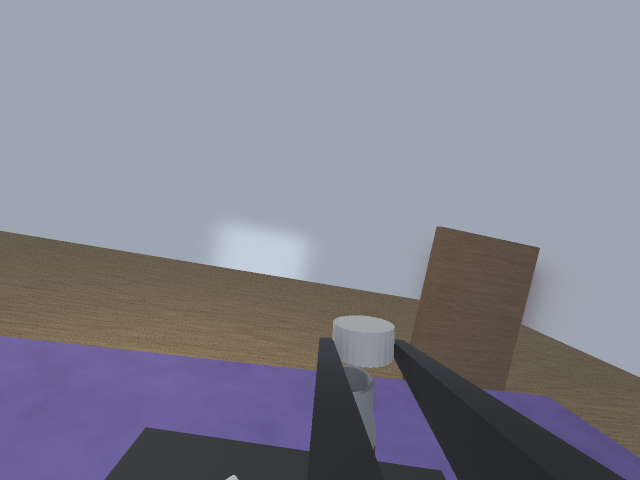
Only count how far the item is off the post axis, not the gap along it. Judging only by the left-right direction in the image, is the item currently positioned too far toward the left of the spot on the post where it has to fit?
No
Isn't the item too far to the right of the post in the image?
Yes
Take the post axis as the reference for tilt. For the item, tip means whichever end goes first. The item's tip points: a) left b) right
b
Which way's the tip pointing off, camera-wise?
Toward the camera.
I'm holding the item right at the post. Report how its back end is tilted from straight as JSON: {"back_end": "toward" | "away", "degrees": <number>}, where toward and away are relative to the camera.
{"back_end": "away", "degrees": 8}
